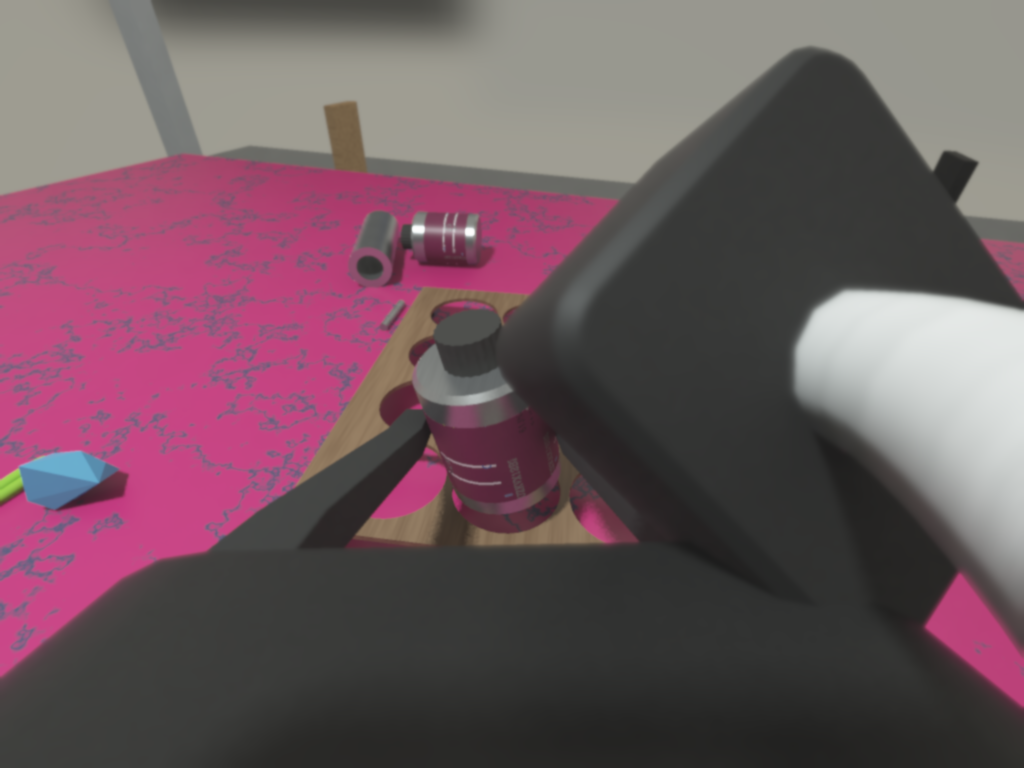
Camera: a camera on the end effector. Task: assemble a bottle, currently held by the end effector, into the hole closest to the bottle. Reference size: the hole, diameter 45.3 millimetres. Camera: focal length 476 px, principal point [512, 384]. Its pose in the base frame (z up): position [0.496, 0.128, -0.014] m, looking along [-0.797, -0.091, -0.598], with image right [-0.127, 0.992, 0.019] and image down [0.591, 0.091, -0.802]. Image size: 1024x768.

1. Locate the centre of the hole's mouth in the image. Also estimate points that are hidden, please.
[506, 487]

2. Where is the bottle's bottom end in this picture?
[506, 471]

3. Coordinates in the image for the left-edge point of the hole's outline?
[452, 487]

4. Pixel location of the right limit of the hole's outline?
[560, 488]

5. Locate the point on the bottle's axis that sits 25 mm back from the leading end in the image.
[494, 426]

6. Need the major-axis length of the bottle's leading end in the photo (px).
100

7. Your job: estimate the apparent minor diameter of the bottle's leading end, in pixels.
74

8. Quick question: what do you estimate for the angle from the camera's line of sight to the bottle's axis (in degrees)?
44

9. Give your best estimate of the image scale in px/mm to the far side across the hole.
1.8

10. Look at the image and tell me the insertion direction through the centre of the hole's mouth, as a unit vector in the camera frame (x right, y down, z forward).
[-0.02, 0.80, 0.60]

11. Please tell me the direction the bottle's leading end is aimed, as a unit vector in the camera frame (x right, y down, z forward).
[0.18, 0.78, 0.59]

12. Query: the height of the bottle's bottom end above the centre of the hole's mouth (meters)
0.0116

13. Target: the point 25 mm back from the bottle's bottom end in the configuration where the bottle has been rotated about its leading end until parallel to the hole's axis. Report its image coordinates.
[507, 425]

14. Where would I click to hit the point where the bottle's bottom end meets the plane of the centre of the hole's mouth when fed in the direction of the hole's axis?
[506, 491]

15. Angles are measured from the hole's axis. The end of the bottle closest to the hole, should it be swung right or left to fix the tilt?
It should be swung left.

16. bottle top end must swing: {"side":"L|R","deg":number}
{"side":"R","deg":11}

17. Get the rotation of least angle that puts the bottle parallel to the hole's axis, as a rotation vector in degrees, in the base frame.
[-11, -2, 0]

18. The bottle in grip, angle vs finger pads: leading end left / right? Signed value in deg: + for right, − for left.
11

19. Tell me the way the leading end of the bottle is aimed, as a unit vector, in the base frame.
[-0.03, 0.20, -0.98]

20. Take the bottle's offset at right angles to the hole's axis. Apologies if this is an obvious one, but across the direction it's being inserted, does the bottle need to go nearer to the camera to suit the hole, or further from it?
further

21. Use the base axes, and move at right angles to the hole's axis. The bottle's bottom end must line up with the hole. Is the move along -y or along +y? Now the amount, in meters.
0.0003 m -y
